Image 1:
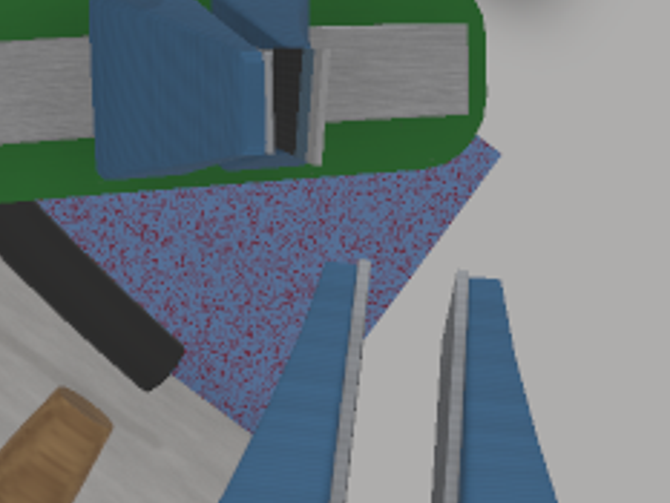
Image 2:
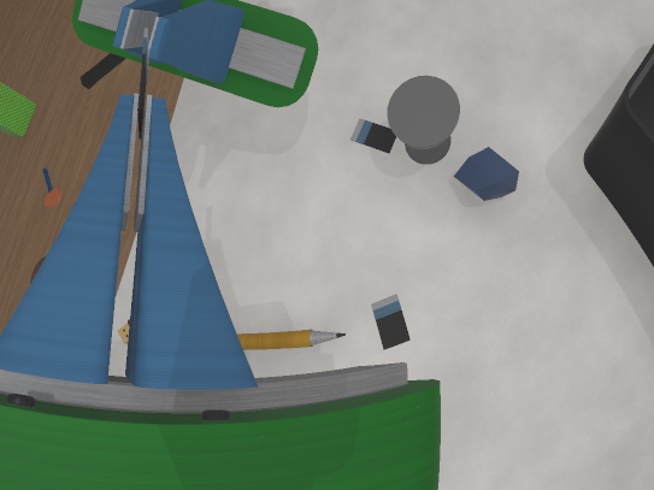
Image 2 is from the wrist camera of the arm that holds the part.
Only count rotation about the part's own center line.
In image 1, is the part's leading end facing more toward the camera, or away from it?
Toward
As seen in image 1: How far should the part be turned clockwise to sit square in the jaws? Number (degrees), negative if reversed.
-6.2
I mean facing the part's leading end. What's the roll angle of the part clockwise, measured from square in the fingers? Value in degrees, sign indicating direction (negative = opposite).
6.2
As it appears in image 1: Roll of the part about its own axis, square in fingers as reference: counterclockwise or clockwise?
Clockwise
